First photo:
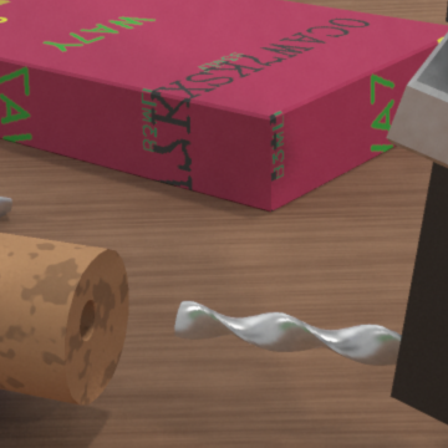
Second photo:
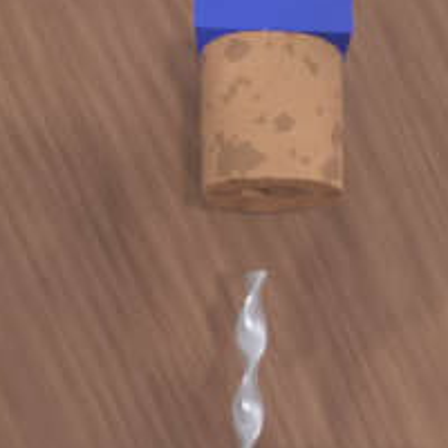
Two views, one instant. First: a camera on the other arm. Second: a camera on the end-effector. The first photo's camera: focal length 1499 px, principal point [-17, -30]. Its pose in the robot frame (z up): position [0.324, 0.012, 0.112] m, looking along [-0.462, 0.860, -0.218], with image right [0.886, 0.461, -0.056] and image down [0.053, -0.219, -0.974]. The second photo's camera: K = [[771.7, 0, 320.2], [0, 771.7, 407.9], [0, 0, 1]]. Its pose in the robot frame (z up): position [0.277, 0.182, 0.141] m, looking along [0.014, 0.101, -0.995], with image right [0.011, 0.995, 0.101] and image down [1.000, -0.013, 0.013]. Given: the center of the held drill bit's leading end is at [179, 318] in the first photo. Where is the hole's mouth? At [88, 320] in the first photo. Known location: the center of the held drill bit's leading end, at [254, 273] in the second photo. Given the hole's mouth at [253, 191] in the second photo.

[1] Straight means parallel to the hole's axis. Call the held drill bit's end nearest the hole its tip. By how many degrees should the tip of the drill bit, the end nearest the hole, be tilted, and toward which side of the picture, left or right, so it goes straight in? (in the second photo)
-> 3° to the left
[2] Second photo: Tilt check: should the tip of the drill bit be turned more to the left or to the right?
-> left
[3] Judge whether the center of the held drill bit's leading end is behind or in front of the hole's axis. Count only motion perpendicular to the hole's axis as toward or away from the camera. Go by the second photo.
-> In front
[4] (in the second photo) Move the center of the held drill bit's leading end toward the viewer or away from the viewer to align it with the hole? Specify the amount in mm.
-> Away, 2 mm
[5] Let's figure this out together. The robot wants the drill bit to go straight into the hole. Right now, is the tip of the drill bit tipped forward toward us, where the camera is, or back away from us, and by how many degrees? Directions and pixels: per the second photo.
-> Back away from us, 4 degrees.
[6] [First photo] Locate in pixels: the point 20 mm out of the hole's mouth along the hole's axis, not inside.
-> [229, 344]
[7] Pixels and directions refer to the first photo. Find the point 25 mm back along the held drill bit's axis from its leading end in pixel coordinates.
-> [366, 344]
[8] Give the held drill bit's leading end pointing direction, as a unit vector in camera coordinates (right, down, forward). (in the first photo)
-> [-0.85, 0.00, 0.53]
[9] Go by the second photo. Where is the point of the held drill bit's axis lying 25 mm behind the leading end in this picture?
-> [246, 436]
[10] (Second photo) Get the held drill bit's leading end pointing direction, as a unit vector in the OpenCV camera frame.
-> [0.04, -1.00, 0.06]
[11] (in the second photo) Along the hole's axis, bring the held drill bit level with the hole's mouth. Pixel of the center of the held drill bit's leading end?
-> [253, 187]
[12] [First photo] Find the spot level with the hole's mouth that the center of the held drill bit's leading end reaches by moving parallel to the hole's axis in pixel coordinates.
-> [87, 303]
